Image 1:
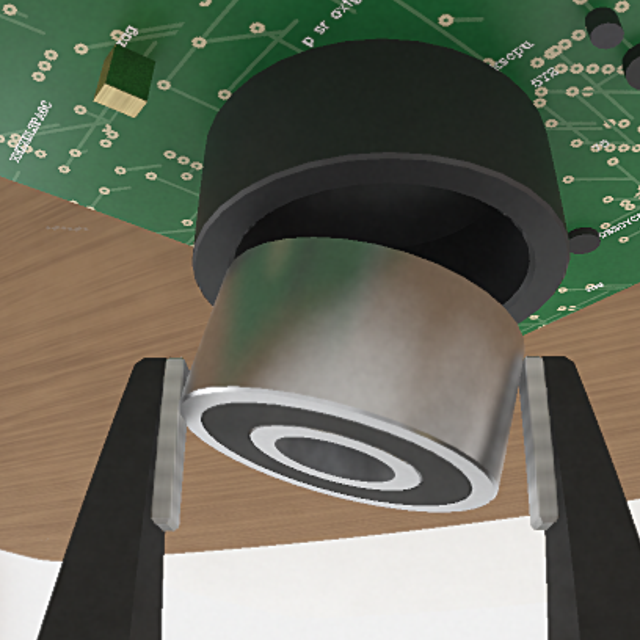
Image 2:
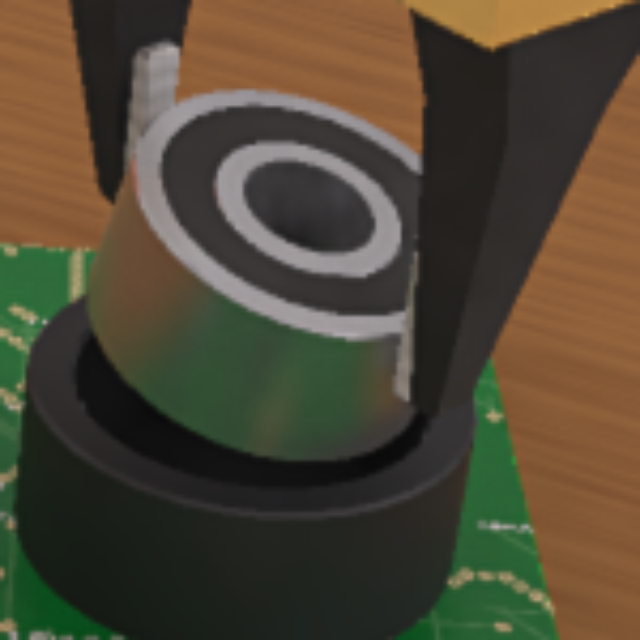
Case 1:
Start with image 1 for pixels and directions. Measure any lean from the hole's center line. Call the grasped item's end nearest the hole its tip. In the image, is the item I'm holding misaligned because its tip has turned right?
Yes
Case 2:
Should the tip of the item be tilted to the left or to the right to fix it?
The tip should be tilted to the left.
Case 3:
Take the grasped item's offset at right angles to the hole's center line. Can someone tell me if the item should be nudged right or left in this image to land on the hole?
It should be nudged right.
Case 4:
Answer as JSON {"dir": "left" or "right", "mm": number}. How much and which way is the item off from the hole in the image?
{"dir": "left", "mm": 1.3}
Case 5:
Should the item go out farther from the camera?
Yes
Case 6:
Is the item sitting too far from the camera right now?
No
